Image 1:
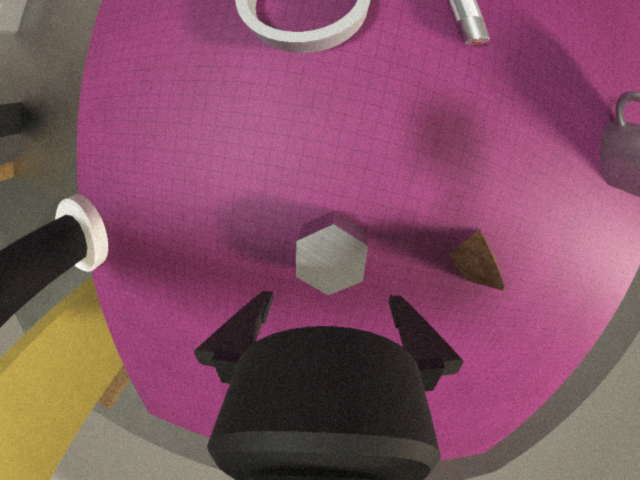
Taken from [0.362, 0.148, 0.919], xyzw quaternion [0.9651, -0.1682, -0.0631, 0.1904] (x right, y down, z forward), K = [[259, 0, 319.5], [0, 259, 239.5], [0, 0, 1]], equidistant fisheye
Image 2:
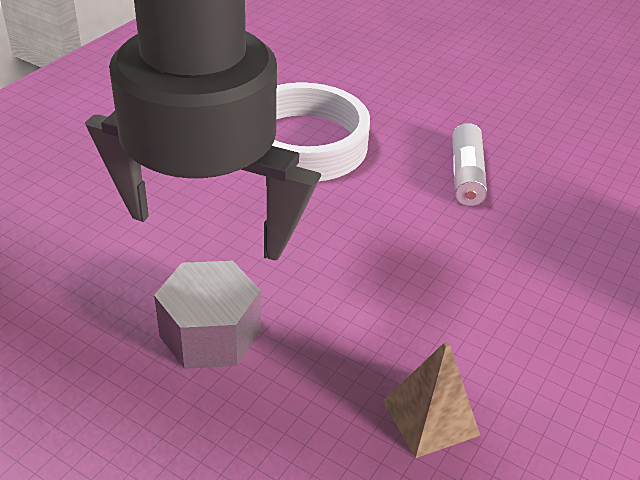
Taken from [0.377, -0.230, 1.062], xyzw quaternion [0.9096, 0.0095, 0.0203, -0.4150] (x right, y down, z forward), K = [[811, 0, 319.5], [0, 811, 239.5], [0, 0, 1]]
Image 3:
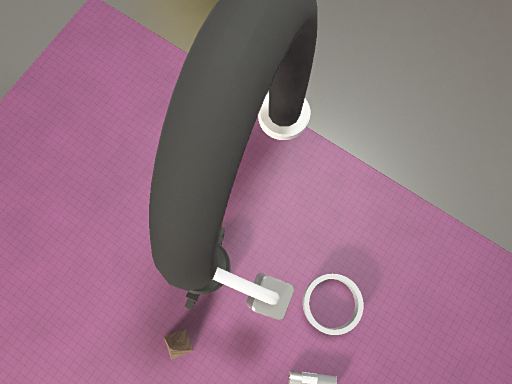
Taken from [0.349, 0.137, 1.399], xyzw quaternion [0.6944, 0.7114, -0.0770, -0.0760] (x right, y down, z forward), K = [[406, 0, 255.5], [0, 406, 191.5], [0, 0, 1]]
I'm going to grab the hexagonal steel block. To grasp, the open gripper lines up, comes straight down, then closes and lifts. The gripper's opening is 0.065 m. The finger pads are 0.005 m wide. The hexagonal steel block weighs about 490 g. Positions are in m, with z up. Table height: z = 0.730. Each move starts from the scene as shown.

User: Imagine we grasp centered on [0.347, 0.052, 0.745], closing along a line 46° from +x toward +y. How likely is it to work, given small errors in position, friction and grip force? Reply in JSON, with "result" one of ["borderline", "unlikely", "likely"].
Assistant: {"result": "unlikely"}

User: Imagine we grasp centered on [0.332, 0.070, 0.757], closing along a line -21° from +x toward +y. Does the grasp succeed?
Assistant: Yes.

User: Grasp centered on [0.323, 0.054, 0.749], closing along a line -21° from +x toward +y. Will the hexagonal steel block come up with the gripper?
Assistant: No

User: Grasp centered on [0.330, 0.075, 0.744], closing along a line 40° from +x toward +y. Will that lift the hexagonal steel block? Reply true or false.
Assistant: true

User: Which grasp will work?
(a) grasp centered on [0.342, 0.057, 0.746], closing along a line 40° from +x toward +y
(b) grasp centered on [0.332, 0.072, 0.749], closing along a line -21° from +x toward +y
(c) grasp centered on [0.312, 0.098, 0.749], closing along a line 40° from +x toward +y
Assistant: (b)

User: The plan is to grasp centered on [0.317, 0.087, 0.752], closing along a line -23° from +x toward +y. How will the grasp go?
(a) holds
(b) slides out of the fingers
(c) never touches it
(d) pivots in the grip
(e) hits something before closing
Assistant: e

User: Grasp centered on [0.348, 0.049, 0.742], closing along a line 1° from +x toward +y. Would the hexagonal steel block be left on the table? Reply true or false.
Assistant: true

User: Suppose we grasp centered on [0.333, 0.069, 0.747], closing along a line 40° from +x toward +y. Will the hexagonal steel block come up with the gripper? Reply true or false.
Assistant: true

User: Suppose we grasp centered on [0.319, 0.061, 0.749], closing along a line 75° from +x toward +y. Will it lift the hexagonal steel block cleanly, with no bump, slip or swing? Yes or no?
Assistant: No
